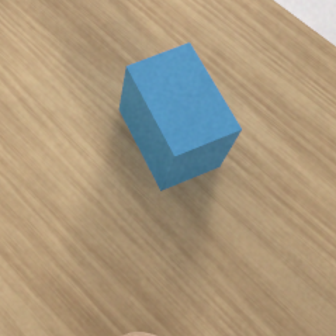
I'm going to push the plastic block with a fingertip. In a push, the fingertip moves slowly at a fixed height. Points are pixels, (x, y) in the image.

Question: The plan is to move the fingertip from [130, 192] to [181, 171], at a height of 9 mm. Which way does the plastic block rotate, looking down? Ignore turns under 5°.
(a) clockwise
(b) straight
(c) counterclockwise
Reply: c
